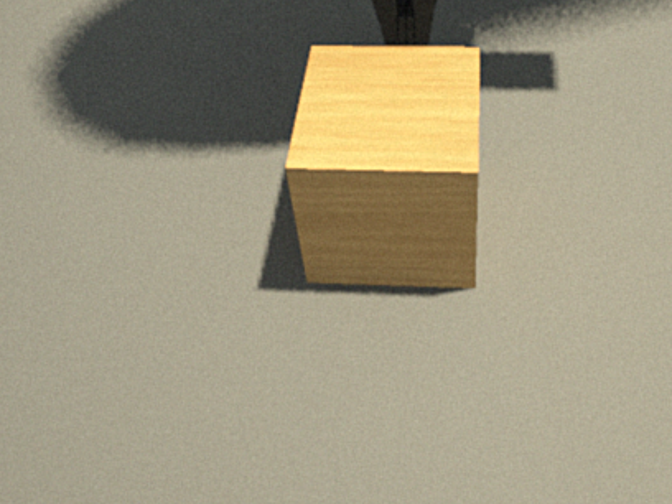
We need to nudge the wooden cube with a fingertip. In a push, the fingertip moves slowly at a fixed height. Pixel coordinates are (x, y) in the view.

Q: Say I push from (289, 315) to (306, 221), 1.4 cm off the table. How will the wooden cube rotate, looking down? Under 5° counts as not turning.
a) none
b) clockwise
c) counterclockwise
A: b
